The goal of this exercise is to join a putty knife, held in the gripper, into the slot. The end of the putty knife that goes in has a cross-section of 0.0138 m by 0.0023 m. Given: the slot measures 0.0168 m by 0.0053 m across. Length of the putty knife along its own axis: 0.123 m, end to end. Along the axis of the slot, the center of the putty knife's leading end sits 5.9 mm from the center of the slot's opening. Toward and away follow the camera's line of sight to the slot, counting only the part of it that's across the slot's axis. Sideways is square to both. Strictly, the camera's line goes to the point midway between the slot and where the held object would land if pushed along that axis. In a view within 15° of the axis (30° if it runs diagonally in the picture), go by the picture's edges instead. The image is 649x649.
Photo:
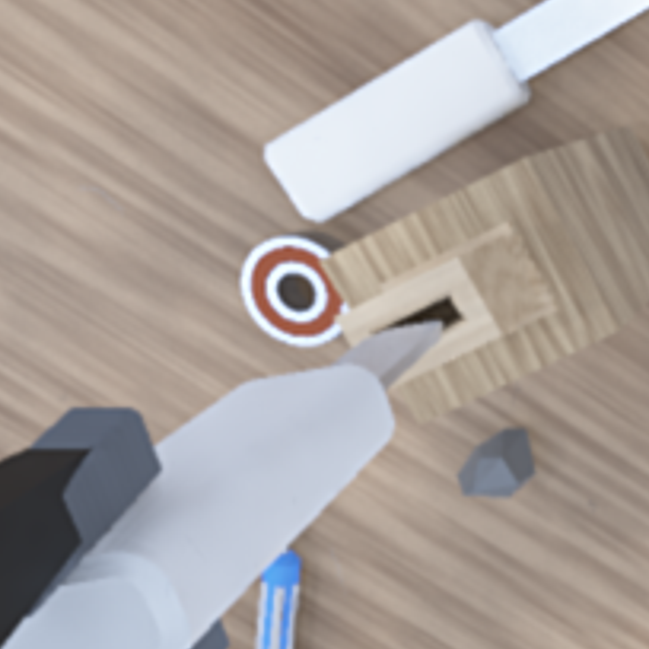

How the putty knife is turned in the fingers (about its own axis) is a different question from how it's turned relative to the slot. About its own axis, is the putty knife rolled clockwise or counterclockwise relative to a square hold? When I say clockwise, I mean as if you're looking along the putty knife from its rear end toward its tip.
counterclockwise

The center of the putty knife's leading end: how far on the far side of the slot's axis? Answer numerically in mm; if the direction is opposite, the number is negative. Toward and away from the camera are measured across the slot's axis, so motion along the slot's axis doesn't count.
-2

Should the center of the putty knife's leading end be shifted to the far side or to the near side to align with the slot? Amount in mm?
far side, 2 mm

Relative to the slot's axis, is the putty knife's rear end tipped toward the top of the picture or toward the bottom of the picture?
down

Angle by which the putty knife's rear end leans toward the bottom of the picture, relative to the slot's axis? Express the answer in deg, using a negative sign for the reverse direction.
4

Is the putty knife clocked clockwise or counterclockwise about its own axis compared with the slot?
clockwise

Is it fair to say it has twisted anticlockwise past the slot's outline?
No
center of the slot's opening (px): (418, 326)
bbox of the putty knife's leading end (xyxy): [387, 320, 443, 335]
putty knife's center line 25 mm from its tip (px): (371, 365)
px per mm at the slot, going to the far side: 4.9
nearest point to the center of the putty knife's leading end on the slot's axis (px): (407, 332)
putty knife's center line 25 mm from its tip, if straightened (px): (364, 357)
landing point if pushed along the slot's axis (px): (426, 321)
